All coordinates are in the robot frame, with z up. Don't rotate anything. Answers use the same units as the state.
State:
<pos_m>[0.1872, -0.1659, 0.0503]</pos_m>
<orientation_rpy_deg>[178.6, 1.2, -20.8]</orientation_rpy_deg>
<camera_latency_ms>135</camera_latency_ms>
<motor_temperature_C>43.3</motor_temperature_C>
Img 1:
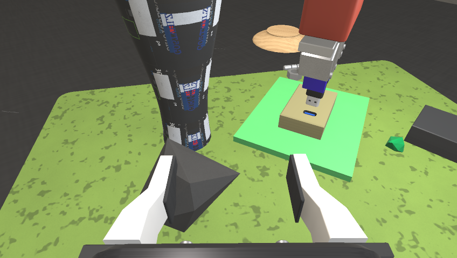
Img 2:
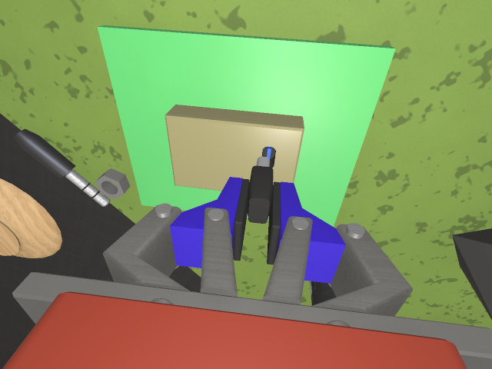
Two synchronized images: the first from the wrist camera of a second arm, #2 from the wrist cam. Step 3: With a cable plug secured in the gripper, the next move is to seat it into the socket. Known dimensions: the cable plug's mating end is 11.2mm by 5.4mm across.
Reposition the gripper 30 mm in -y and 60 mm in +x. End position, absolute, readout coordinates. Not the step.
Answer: [0.2472, -0.1959, 0.0503]
